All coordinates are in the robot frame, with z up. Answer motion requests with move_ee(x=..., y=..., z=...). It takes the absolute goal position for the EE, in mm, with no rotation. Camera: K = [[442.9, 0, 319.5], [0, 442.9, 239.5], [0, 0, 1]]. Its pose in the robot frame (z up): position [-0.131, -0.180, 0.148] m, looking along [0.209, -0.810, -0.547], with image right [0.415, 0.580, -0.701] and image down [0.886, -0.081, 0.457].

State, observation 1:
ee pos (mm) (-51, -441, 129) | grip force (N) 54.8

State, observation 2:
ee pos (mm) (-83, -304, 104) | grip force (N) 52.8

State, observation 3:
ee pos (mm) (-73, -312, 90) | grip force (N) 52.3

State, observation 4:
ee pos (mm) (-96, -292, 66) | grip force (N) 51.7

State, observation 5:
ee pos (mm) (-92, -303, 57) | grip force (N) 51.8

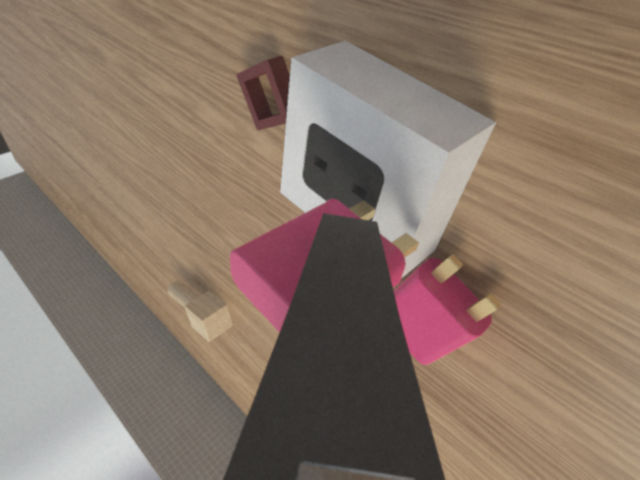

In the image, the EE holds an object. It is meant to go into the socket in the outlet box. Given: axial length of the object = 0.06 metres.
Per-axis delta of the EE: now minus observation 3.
(-19, 9, -33)
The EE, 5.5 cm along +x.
move_ee(x=-37, y=-303, z=57)
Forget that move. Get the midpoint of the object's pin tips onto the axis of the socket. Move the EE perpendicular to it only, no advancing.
move_ee(x=-115, y=-323, z=57)
